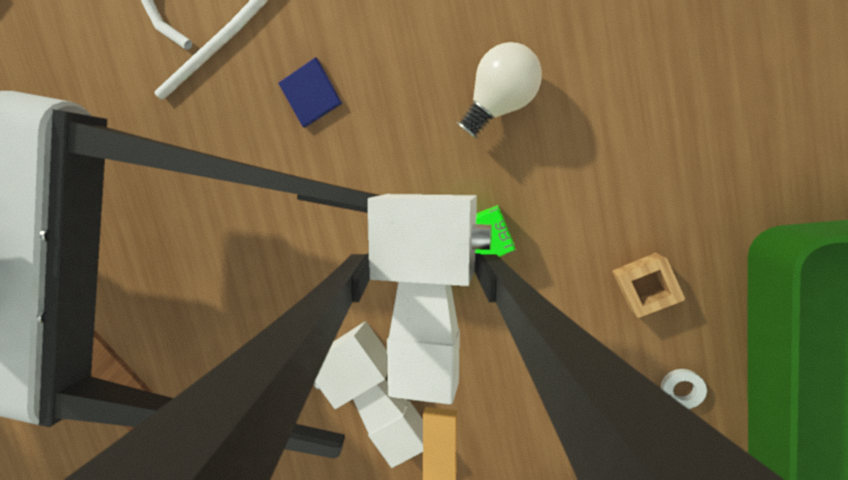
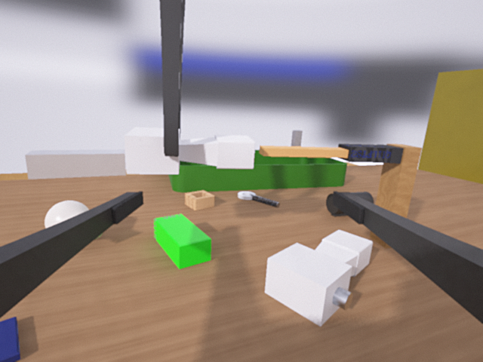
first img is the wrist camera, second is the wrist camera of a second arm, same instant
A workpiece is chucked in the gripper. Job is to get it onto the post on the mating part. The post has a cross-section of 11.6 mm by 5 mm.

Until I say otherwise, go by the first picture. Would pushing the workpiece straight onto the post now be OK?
No. Turn the workpiece 3° counterclockwise, as seen from its back end. Move the workpiece 5.6 mm right and 0.8 mm to the near side. Then slide it straight on.

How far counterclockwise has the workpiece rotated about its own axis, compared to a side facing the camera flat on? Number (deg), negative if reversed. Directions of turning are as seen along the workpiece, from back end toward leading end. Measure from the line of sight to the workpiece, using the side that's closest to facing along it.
-13

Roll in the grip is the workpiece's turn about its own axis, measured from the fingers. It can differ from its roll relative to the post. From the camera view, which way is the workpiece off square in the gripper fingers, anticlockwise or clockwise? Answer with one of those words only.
clockwise

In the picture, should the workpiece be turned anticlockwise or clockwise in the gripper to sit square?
anticlockwise
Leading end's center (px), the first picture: [424, 388]
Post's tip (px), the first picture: [440, 412]
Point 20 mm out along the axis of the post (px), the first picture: [440, 360]
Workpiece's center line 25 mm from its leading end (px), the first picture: [424, 322]
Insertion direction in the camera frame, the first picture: [0.00, 0.98, 0.18]
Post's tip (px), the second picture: [261, 150]
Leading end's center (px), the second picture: [250, 151]
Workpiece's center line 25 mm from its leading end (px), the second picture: [208, 150]
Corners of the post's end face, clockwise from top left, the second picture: [259, 145], [264, 147], [263, 156], [259, 153]
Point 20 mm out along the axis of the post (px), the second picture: [230, 149]
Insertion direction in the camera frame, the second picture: [0.98, 0.00, 0.18]
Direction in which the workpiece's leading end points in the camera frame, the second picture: [0.98, 0.00, 0.18]
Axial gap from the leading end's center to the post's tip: 8.6 mm
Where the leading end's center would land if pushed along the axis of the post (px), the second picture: [264, 152]
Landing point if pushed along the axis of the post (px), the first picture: [424, 410]

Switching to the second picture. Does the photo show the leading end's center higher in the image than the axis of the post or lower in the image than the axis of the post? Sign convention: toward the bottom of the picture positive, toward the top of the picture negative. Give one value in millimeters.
0.8
